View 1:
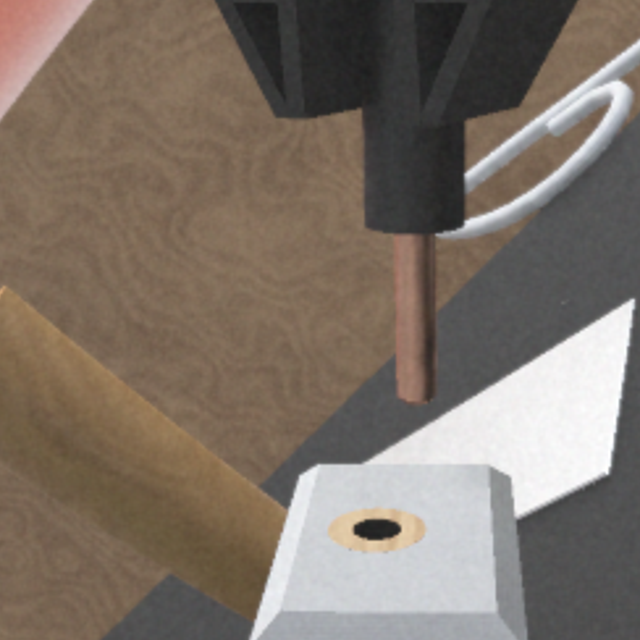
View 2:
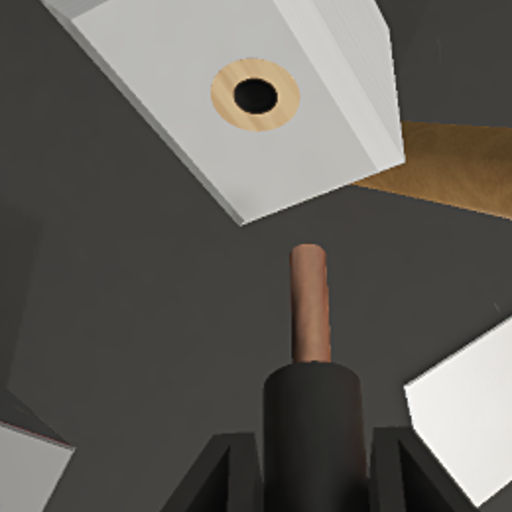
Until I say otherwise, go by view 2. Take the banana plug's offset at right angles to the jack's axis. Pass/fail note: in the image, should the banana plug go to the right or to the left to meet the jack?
To the left
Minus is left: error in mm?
5.2 mm
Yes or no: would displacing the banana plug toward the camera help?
Yes
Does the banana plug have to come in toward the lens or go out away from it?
in
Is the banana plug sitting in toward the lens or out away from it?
out
